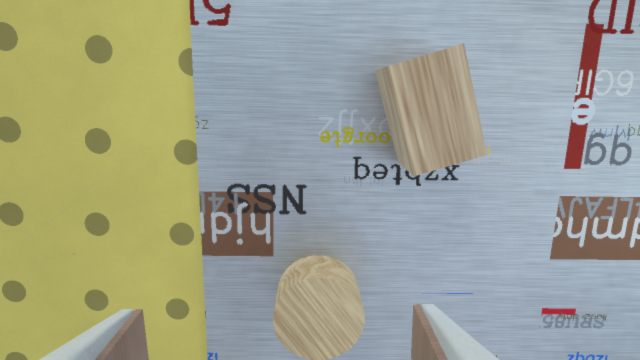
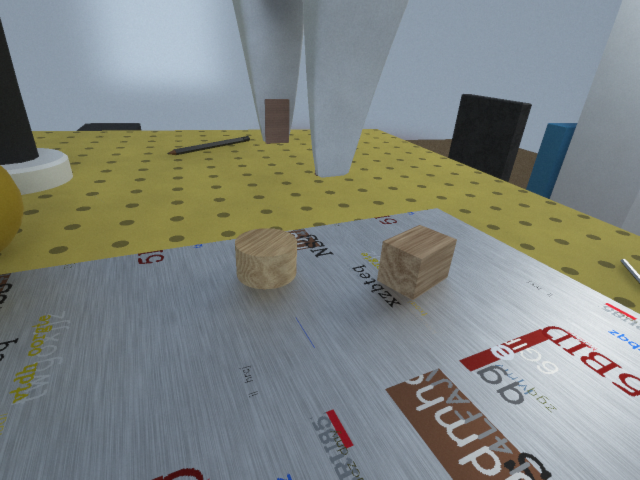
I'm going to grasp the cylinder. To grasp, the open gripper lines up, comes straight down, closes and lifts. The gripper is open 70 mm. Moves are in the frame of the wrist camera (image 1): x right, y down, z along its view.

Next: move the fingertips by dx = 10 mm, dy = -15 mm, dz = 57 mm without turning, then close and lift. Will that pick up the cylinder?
No
